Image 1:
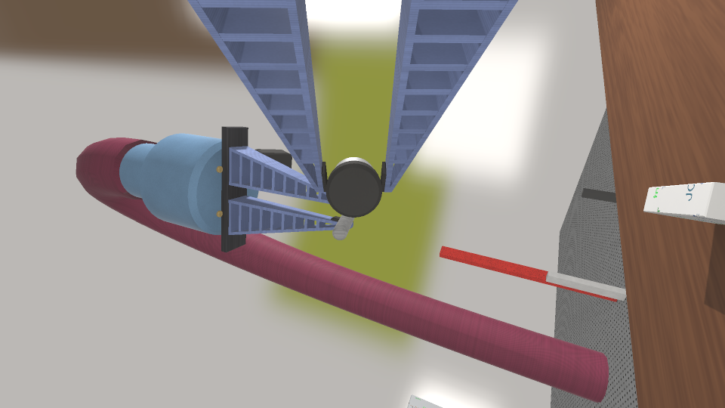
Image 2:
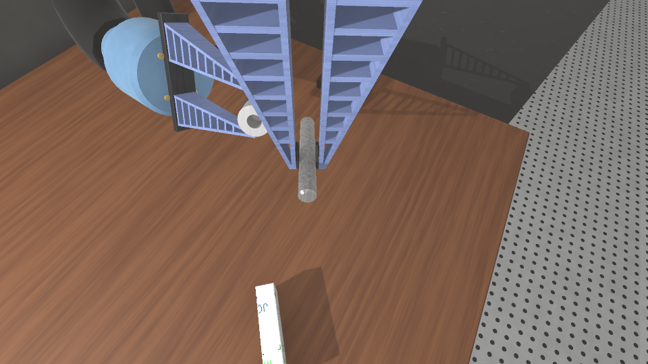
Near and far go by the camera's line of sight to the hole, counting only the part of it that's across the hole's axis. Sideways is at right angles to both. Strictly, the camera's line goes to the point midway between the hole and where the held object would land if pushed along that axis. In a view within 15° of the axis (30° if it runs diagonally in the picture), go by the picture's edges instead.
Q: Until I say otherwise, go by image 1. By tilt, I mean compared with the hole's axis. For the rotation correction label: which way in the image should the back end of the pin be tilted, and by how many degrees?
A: Left, 7.6°

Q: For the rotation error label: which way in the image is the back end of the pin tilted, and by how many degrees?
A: Right, 7.6°

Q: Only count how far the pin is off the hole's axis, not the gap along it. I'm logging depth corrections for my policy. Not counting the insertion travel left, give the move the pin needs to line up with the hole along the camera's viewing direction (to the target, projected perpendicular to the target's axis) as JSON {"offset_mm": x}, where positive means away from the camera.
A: {"offset_mm": -35.1}

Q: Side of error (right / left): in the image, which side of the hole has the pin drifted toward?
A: Left

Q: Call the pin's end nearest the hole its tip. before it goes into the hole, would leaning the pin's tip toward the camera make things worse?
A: yes

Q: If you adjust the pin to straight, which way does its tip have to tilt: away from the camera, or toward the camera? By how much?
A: Away from the camera, 4.2 degrees
